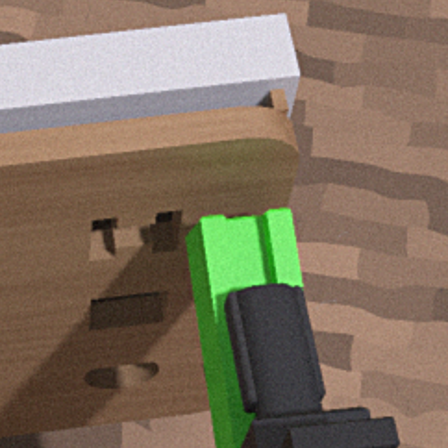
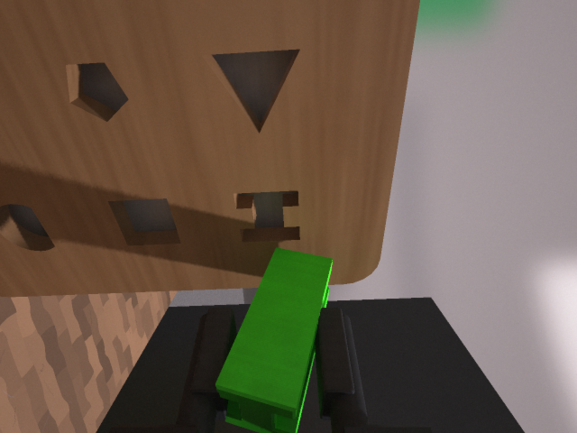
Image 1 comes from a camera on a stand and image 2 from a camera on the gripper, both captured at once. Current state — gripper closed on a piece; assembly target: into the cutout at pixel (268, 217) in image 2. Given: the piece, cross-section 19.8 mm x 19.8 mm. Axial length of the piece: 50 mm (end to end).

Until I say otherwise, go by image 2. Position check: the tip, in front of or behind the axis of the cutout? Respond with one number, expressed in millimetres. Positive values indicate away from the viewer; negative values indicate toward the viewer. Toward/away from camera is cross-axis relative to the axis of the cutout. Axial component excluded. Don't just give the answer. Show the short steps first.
Image 2: tip at (303, 271), cutout at (268, 217)
Image 1: tip at (236, 221), cutout at (135, 235)
Let g be the gap along the axis, d the offset away from image 2's camera, and s the offset to the right in image 2
s ≈ 12.0 mm
In image 2 it looks 18.5 mm out along the axis: 0.61 g + 0.79 d - 0.07 s = 18.5
In image 1 it looks 0.6 mm out along the axis: 0.9 g + 0.07 d - 0.43 s = 0.6
Solving: g = 4.8 mm, d = 20.8 mm
Answer: 20.8
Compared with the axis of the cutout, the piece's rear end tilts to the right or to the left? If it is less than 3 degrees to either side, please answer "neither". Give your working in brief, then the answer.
Tip at (303, 271)
50 mm back along its center line: (256, 415)
If it were straight, that would be at (312, 422)
The difference has a component of 55.8 px to the left
At about 4.06 px/mm, that's 55.8 / 4.06 = 13.7 mm
Its rear end leans asin(13.7 / 50) = 16° that way, so its tip points to the right
Answer: left
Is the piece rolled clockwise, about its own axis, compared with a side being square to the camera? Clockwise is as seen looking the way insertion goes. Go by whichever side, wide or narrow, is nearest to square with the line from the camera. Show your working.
Across its tip, its midline runs from (278, 266) to (328, 276)
Square to the camera, that would run from (279, 263) to (328, 280)
So it's rolled about 11° anticlockwise
Answer: no
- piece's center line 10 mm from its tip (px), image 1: (242, 265)
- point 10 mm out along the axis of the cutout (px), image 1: (142, 275)
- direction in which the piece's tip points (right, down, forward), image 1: [-0.12, -0.97, 0.21]
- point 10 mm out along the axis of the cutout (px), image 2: (267, 237)
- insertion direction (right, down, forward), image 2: [0.00, -0.60, 0.80]
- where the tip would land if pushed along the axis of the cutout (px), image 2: (302, 262)
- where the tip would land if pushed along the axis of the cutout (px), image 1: (232, 202)
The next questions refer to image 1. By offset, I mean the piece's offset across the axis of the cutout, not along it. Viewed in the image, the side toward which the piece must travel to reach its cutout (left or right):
Left
